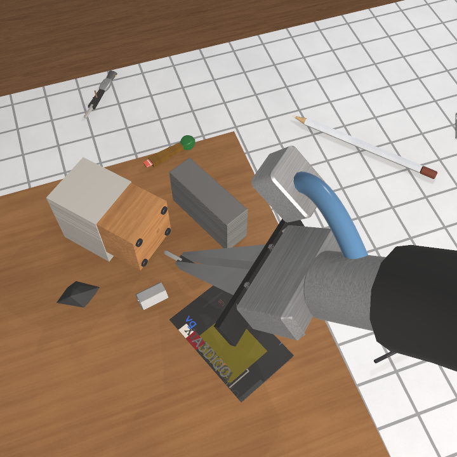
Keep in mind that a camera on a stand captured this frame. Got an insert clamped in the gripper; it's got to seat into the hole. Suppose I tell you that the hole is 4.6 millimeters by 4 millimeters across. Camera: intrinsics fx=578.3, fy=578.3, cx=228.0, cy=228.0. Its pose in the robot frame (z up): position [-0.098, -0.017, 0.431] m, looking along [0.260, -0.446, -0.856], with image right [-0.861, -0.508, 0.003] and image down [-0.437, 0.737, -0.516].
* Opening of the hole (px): [158, 230]
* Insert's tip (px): [164, 251]
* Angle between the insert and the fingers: 35°
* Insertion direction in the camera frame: [-0.86, -0.44, 0.26]
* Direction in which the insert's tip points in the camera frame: [-0.86, -0.44, 0.26]
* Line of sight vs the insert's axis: 70°
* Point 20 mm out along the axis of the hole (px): [179, 241]
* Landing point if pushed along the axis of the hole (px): [156, 247]
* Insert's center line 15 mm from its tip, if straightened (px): [179, 259]
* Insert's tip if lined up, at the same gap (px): [165, 234]
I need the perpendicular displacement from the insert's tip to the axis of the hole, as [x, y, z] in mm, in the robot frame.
[0.0, -5.4, 18.7]
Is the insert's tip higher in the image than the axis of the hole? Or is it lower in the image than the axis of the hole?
Lower
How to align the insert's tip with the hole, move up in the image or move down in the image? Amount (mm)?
Up, 12 mm
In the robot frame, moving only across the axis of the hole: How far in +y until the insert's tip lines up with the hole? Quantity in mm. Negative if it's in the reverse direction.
-5
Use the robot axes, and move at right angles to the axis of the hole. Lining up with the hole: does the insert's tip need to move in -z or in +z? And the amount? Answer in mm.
+z, 19 mm
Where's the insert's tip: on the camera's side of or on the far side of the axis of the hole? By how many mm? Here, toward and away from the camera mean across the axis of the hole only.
Far side, 15 mm
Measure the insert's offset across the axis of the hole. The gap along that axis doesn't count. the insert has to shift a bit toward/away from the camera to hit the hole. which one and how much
toward, 15 mm
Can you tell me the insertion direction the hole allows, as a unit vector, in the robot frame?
[1.00, 0.00, 0.00]
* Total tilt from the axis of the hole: 0°
